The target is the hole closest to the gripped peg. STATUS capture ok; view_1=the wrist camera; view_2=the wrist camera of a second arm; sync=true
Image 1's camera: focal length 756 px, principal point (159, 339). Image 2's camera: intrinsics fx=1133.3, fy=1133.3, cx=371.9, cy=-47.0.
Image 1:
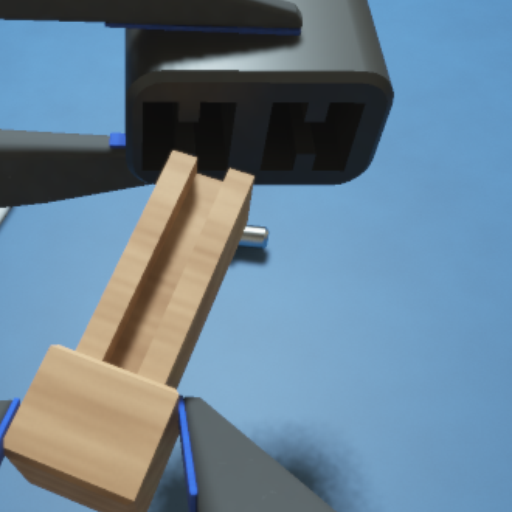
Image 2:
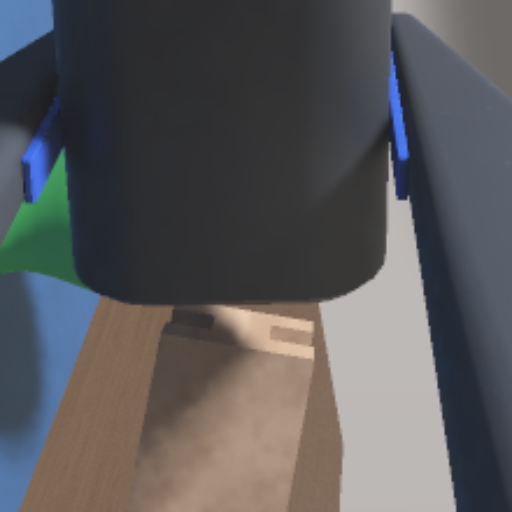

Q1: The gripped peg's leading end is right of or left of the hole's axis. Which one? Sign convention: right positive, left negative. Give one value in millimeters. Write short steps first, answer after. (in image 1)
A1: Tip at (211, 187), hole at (187, 138)
Gap along the axis ≈ 15.7 mm
Pushed straight in, it lands at (207, 137)
Its miss has a component of 20.4 px right
Scale that way ≈ 4.4 px/mm
Offset = 20.4 / 4.4 = 4.6 mm
=> 4.6
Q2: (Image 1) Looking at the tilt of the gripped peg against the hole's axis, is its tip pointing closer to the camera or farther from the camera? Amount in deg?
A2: closer, 8 degrees
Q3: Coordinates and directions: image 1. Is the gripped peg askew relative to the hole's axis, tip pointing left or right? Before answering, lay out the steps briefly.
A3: Tip at (211, 187)
50 mm back along its center line: (119, 391)
If it were straight, that would be at (228, 390)
The difference has a component of 111.1 px left
At about 5.33 px/mm, that's 111.1 / 5.33 = 20.8 mm
Its tail end leans asin(20.8 / 50) = 25° that way, so its tip points right
=> right
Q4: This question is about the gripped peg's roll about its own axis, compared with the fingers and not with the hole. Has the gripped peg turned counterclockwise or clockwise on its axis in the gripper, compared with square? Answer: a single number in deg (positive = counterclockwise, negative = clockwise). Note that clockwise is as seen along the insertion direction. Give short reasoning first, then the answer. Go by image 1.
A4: Across its tip, its midline runs from (173, 175) to (250, 200)
Square in the fingers, that would run from (173, 174) to (250, 201)
So it's rolled about 2° counterclockwise
=> 2
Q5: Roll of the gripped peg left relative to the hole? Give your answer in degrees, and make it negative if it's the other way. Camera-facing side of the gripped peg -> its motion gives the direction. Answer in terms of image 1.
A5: 1
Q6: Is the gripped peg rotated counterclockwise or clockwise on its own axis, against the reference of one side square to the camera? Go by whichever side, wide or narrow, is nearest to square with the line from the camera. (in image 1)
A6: counterclockwise
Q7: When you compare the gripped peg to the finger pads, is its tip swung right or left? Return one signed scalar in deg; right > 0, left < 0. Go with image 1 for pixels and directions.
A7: 24
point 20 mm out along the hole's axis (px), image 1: (191, 203)
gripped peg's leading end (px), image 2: (241, 327)
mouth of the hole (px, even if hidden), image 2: (234, 237)
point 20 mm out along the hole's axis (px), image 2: (238, 381)
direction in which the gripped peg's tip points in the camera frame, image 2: [0.18, -0.98, 0.09]
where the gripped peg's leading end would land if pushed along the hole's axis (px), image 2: (238, 215)
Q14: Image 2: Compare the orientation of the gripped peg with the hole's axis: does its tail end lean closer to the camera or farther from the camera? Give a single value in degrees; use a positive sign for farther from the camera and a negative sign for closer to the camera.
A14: -23
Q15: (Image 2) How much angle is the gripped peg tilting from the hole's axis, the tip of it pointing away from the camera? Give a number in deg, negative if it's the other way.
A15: 23
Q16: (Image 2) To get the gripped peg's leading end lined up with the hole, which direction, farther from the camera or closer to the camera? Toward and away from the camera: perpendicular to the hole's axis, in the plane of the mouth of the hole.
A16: closer
